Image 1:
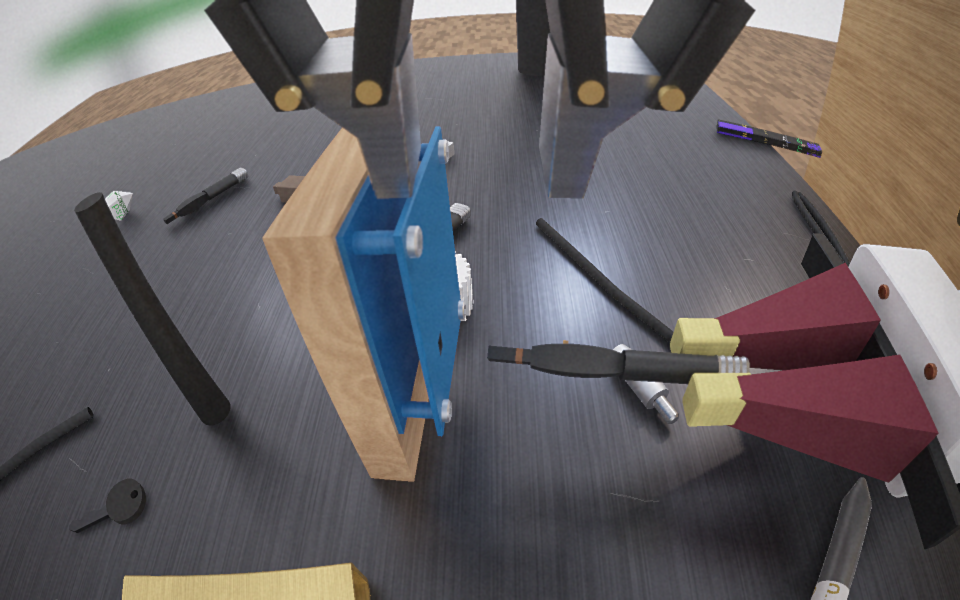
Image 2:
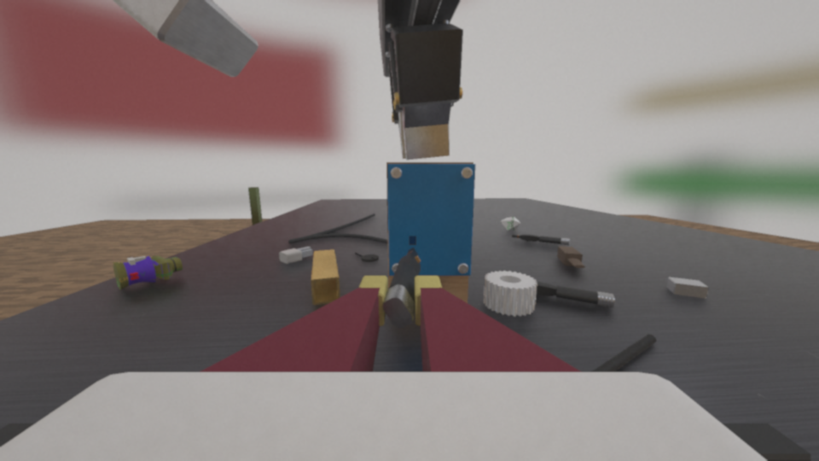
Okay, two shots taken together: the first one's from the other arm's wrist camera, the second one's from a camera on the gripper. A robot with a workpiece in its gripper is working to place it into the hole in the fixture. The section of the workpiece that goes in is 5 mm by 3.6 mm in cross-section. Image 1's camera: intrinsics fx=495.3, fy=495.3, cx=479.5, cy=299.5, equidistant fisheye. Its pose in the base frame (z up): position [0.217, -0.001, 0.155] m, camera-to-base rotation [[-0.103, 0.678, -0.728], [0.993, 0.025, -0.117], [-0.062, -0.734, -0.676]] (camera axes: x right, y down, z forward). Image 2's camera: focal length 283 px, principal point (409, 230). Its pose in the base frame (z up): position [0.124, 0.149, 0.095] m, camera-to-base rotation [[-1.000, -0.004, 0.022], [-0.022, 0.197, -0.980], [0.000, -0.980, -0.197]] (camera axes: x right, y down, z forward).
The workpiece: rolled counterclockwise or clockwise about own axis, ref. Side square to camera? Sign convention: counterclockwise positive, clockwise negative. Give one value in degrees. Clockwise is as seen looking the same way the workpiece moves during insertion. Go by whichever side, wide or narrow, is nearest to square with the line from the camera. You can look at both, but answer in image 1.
-9
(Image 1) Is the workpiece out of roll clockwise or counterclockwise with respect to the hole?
counterclockwise
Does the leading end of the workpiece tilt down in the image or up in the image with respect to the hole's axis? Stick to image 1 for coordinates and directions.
up
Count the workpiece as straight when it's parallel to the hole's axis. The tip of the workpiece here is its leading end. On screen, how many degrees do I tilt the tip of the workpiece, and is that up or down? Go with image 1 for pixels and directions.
4°, down
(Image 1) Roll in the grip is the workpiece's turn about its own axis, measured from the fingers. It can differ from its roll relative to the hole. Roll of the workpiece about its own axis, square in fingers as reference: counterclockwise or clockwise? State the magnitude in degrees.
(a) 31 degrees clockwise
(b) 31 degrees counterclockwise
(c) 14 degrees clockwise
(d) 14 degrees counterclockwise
b
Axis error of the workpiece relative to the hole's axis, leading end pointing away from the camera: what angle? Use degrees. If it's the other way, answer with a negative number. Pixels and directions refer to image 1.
+3
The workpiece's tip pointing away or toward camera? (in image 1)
away
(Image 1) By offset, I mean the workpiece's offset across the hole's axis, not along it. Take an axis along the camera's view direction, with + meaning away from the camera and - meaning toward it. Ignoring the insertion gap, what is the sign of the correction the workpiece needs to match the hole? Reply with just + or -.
-
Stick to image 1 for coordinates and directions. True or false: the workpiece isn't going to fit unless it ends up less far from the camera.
True
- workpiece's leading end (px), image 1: (488, 353)
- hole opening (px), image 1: (440, 344)
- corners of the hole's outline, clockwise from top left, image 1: (440, 331), (442, 345), (440, 355), (438, 342)
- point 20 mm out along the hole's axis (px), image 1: (512, 345)
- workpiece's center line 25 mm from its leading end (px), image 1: (577, 361)
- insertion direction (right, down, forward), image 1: [-0.99, -0.01, 0.10]
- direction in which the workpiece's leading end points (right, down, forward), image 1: [-0.98, -0.08, 0.16]
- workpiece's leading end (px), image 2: (413, 252)
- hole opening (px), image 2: (412, 240)
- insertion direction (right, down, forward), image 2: [0.00, -0.20, 0.98]
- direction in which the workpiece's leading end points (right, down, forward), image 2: [0.09, -0.21, 0.97]
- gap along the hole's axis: 13 mm
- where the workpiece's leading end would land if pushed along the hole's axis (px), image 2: (412, 246)
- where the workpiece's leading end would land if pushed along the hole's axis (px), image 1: (442, 352)
